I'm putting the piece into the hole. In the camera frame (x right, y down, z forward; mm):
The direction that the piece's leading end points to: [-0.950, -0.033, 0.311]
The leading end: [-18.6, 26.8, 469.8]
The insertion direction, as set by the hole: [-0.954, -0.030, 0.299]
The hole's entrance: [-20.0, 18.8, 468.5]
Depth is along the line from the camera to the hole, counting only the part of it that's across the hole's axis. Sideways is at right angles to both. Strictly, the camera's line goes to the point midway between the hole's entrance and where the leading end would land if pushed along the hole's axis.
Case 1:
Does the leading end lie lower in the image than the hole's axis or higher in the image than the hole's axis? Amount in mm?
7.8 mm lower
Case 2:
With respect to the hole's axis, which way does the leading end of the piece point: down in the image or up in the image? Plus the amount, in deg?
0°
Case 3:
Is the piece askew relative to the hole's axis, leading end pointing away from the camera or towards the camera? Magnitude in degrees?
1° away
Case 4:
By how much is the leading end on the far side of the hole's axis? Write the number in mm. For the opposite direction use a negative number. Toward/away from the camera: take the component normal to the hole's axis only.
+2.1
